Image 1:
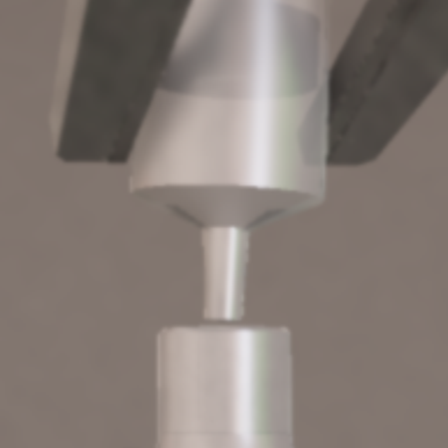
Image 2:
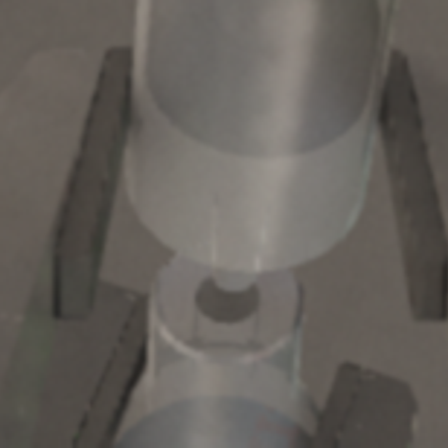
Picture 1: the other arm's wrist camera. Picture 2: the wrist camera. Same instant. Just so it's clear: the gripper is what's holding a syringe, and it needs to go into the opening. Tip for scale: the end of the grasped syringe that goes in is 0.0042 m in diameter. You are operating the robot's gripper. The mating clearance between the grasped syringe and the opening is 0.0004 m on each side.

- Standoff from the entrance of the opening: 0.9 mm
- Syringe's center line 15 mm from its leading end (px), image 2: (250, 140)
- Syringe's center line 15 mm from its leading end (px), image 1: (229, 156)

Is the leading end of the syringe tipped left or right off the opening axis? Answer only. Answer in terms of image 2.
Left

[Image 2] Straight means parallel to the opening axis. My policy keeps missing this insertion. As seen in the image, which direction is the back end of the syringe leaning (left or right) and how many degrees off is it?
Right, 2 degrees

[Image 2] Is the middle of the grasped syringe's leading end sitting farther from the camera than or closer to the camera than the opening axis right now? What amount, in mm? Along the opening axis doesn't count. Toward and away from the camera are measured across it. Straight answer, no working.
1.6 mm farther

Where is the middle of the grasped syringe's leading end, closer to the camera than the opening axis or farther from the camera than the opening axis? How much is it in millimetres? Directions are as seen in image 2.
1.6 mm farther
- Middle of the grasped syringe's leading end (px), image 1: (223, 320)
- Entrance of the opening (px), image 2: (227, 297)
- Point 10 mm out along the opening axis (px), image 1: (224, 218)
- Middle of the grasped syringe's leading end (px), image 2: (233, 274)
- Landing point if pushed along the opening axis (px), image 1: (223, 329)

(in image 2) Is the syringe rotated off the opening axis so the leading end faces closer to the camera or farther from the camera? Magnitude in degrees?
0°
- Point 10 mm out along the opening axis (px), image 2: (232, 209)
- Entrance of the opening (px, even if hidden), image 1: (224, 328)
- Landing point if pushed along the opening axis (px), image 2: (233, 281)

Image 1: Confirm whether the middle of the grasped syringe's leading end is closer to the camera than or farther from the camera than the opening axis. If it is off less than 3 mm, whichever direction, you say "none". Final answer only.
none
